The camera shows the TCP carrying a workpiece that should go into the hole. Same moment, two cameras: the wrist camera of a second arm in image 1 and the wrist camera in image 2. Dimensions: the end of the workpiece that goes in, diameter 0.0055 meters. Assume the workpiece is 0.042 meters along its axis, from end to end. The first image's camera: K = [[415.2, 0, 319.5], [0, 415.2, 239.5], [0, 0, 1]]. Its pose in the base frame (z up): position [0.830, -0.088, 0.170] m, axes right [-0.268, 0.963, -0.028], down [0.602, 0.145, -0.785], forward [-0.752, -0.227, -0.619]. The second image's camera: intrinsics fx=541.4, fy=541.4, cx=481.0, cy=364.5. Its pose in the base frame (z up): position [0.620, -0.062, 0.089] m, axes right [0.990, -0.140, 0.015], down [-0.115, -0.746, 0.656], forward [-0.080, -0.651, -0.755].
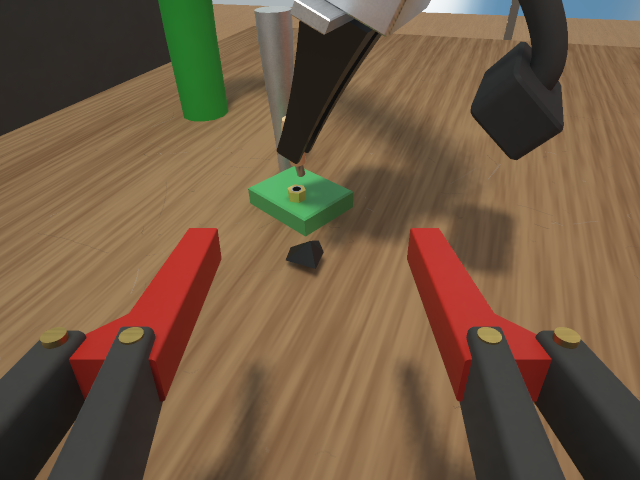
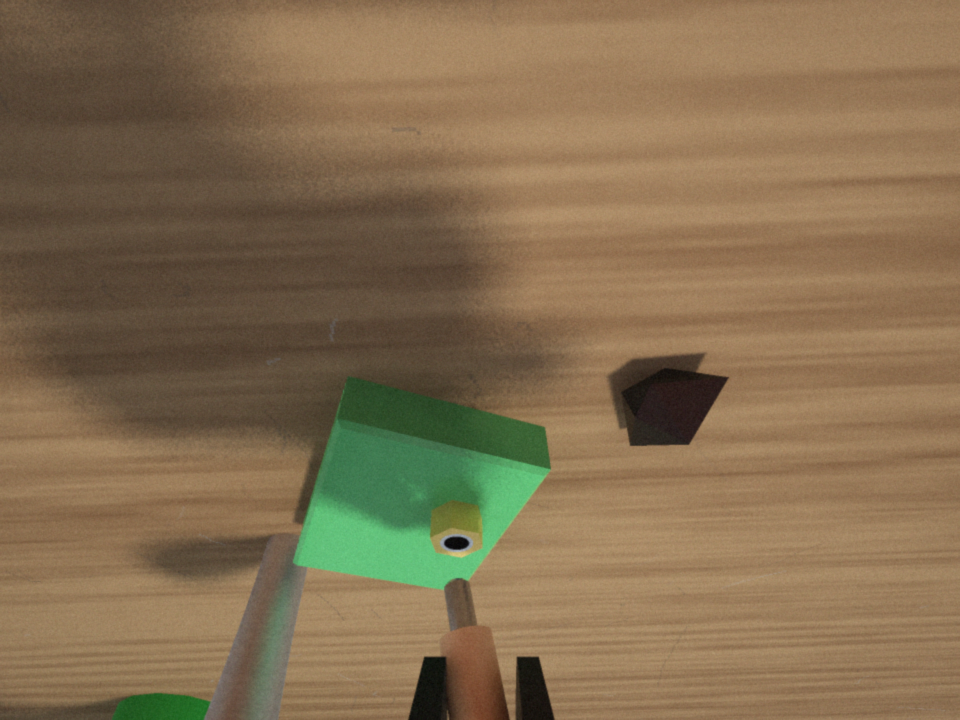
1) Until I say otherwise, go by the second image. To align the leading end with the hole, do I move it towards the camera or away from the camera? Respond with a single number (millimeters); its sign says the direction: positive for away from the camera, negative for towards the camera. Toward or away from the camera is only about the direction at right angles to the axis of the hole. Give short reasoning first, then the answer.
The second image: leading end at [456, 582], hole at [456, 543]
The first image: leading end at [301, 175], hole at [296, 189]
Let g be the gap along the axis, d the offset away from the second image's camera, and s the offset to the right in the second image
s ≈ 0.1 mm
In the second image it looks 7.7 mm out along the axis: 0.86 g + 0.51 d = 7.7
In the first image it looks 3.9 mm across the axis (right is positive): -0.86 d - 0.51 s = 3.9
Solving: g = 11.7 mm, d = -4.6 mm
Answer: 4.6
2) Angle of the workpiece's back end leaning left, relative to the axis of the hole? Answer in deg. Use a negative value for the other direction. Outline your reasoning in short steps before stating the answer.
Leading end at [456, 582]
20 mm back along its center line: [474, 688]
If it were straight, that would be at [453, 688]
The difference has a component of 20.3 px right
At about 5.49 px/mm, that's 20.3 / 5.49 = 3.7 mm
Its back end leans asin(3.7 / 20) = 11° that way, so its leading end points left
Answer: -11
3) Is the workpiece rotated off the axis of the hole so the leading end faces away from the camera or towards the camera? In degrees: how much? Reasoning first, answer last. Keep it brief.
If it were straight, the workpiece would be seen about 63° from end-on
It's seen about 67° from end-on
Its back end leans 67 - 63 = 4° away from the camera, so its leading end points towards the camera
Answer: 4° towards
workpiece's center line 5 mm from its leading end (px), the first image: [300, 169]
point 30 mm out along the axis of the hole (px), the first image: [293, 148]
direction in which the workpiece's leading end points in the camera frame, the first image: [0.16, 0.68, 0.71]
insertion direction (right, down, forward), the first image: [0.03, 0.79, 0.62]
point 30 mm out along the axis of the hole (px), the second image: [453, 686]
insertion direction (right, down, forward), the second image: [-0.02, -0.66, 0.75]
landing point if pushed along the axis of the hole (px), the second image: [457, 532]
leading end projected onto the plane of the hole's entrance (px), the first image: [302, 190]
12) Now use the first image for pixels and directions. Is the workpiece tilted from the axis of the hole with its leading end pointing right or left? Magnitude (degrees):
8° right
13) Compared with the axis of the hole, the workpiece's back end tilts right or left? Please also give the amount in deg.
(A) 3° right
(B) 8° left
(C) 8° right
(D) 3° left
B
